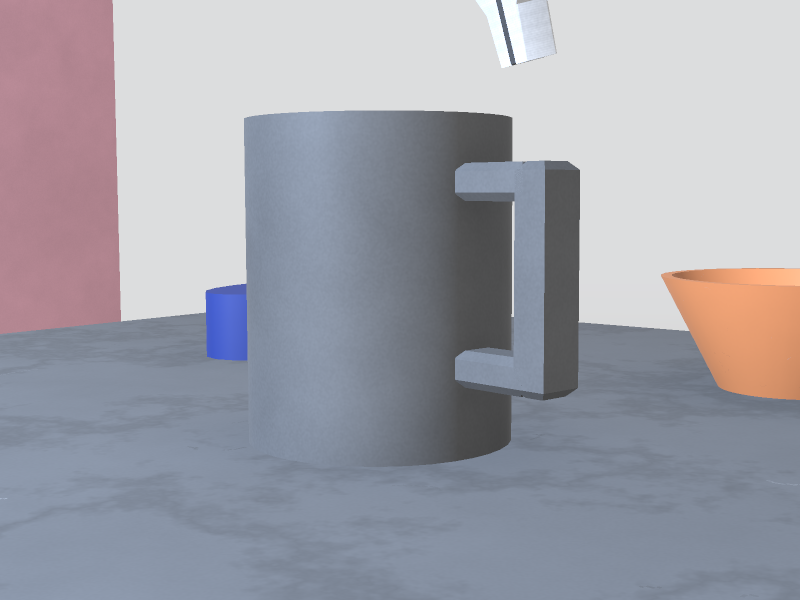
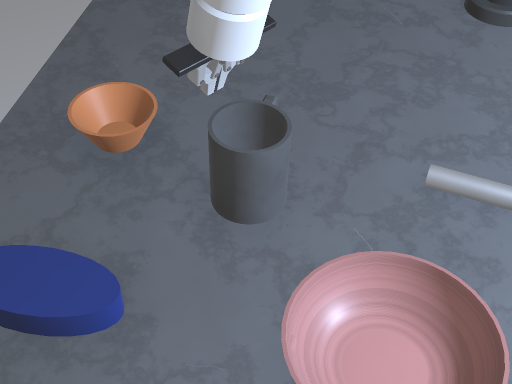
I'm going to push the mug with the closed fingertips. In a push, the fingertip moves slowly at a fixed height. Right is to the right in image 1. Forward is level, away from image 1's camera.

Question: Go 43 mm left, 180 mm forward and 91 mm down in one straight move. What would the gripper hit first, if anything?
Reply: The oval plastic block
